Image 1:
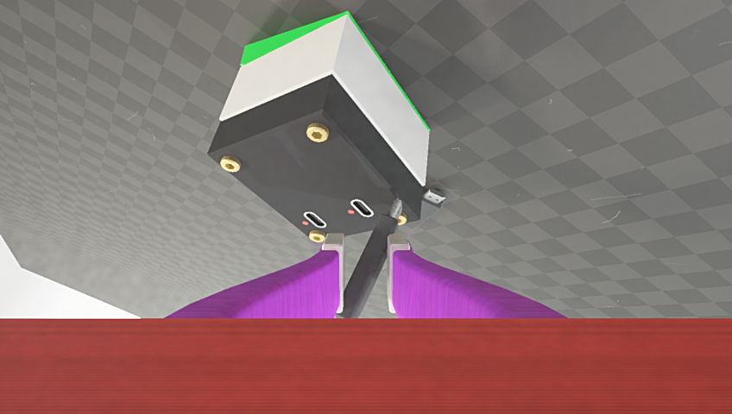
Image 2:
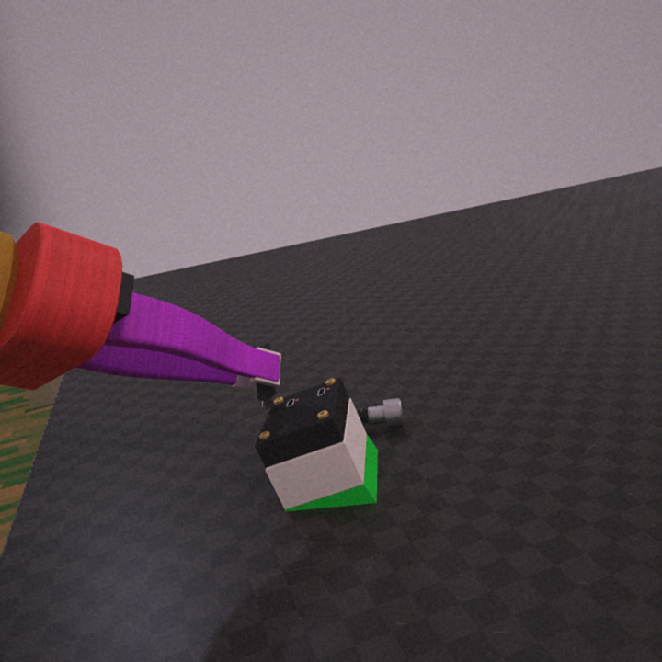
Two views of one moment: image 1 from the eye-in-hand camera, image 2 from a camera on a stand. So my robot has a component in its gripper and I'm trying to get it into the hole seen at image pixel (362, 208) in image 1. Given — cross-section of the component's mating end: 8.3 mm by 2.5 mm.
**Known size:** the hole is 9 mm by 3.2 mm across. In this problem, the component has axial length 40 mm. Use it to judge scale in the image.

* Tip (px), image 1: (398, 204)
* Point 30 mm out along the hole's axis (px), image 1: (348, 290)
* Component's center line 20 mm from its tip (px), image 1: (373, 259)
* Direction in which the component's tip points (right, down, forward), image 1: [0.41, -0.83, 0.37]
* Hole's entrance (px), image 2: (290, 402)
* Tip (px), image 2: (268, 407)
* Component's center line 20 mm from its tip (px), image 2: (264, 376)
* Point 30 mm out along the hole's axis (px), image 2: (269, 358)
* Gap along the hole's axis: 1.7 mm
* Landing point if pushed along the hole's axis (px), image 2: (269, 410)
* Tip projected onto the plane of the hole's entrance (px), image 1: (399, 200)
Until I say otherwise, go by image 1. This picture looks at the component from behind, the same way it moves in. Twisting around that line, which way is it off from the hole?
Clockwise.
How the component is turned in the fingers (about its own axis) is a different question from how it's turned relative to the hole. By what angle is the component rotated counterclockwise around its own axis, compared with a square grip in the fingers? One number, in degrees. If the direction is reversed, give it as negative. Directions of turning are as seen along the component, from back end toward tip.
3.0
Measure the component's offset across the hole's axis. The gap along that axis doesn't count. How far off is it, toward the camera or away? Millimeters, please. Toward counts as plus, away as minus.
+7.6 mm
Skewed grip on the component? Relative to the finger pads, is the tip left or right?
Right
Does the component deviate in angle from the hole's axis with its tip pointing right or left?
Right
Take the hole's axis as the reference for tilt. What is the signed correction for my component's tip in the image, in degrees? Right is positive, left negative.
-16.5°
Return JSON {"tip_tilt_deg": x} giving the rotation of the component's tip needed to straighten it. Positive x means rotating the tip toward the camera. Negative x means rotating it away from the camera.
{"tip_tilt_deg": -10.3}
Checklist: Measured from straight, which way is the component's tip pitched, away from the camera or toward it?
The tip is pitched 10.3° toward the camera.
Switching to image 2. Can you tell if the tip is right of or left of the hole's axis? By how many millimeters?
12.9 mm left
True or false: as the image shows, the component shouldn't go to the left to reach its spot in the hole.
True
